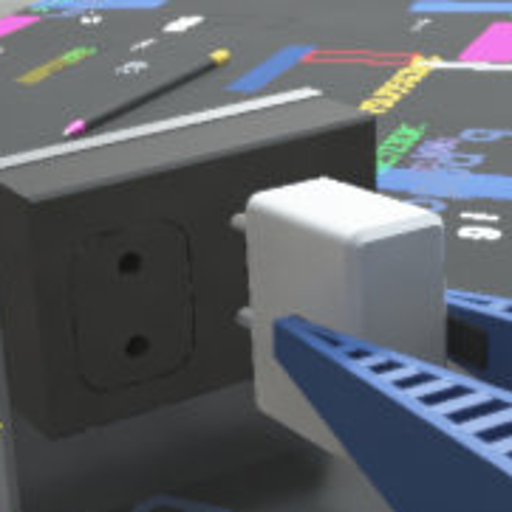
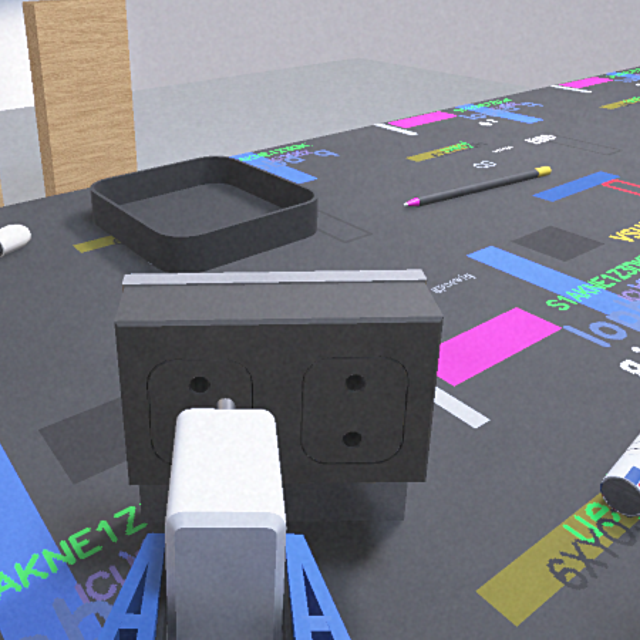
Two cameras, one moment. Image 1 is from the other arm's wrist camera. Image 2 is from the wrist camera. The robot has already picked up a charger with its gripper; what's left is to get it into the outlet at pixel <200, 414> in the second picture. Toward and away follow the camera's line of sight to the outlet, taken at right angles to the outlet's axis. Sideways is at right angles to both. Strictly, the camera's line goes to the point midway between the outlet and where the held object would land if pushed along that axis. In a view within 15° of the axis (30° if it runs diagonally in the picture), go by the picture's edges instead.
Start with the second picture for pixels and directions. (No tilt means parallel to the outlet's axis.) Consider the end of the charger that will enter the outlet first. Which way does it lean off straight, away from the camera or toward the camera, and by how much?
Away from the camera, 3°
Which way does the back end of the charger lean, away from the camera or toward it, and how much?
Toward the camera, 3 degrees.
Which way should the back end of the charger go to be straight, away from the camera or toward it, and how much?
Away from the camera, 3 degrees.
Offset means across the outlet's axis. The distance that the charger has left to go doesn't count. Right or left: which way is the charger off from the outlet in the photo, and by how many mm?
Right, 6.3 mm
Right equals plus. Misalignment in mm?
6.3 mm
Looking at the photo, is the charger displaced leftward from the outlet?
No
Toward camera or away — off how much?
16.6 mm toward the camera.
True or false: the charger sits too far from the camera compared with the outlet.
False
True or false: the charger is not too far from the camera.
True
